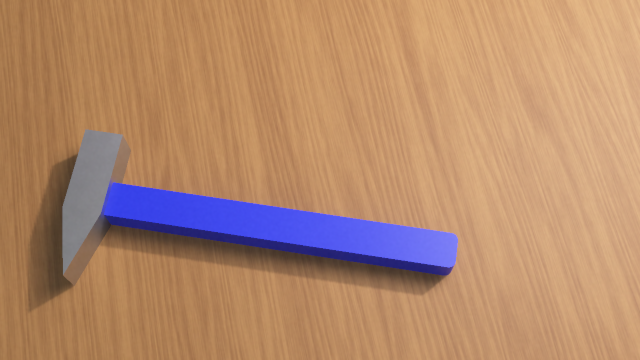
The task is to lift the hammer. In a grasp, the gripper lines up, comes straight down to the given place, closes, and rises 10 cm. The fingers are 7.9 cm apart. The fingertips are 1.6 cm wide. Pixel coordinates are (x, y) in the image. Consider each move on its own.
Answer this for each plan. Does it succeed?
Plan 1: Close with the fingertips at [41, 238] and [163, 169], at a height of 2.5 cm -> No.
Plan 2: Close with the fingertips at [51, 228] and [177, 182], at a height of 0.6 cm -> Yes.
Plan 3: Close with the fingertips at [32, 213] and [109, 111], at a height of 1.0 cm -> No.
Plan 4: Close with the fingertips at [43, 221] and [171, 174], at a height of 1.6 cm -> Yes.
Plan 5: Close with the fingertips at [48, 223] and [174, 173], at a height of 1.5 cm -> Yes.
